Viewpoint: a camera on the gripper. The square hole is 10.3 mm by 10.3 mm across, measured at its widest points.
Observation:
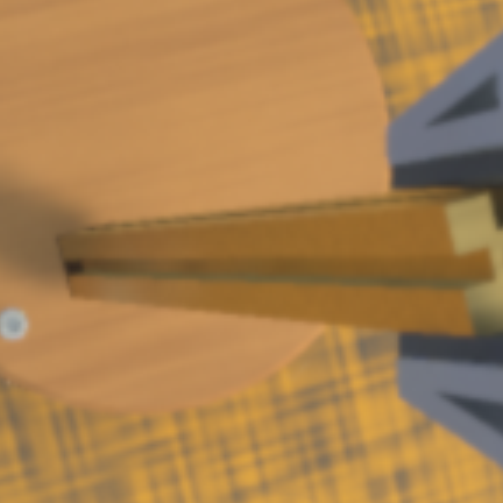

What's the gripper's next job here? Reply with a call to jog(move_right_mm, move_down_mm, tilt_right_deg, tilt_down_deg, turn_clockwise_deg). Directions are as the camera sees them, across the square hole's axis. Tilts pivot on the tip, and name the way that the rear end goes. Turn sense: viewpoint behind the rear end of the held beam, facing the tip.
jog(0.4, 0.0, 0, 0, 0)
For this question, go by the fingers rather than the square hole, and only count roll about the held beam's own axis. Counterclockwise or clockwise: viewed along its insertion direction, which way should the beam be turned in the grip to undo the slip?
It should be turned clockwise in the grip.
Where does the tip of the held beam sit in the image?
(95, 259)
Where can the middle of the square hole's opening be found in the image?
(94, 259)
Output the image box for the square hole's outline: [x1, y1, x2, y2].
[55, 220, 132, 299]
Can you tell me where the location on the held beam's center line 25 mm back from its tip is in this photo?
(135, 259)
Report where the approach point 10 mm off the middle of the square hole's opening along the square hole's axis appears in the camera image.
(108, 259)
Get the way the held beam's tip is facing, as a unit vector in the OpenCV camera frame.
[-0.11, -0.03, 0.99]
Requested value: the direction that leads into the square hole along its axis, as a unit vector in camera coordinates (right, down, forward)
[-0.11, -0.03, 0.99]
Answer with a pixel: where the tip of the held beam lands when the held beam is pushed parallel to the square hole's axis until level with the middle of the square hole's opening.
(91, 259)
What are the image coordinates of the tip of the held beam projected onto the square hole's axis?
(98, 259)
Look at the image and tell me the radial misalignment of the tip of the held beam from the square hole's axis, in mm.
0.4
